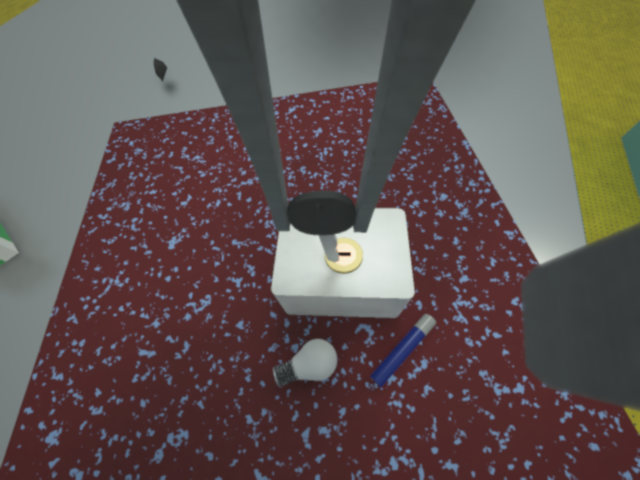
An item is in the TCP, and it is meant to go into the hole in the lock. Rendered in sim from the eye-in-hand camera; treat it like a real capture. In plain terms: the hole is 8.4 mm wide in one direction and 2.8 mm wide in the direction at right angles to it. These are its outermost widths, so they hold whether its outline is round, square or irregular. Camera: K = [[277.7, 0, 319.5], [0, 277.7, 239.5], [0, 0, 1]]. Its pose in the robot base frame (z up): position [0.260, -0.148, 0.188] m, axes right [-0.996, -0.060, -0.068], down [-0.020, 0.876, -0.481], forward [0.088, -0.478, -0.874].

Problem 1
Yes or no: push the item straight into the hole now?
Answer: No. Swing the item's back end 6.4° to the right, pivoting on its tip. Shift the item 4 mm to the right and 7 mm away from the viewer. Then guide it straight in.
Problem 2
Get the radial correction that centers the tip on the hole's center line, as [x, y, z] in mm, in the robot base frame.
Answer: [-4.1, -7.3, 0.0]
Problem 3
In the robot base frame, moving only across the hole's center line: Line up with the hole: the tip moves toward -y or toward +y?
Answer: -y
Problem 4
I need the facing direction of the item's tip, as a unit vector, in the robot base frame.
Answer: [-0.11, 0.00, -0.99]
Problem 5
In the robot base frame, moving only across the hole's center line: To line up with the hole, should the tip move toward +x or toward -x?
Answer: -x
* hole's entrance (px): (343, 254)
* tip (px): (335, 260)
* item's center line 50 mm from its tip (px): (318, 205)
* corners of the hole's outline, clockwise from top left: (336, 251), (351, 252), (351, 256), (336, 256)
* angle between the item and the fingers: 10.5°
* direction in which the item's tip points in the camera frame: [0.18, 0.48, 0.86]
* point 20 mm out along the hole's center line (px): (344, 236)
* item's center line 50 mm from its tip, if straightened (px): (333, 204)
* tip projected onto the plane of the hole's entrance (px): (336, 265)
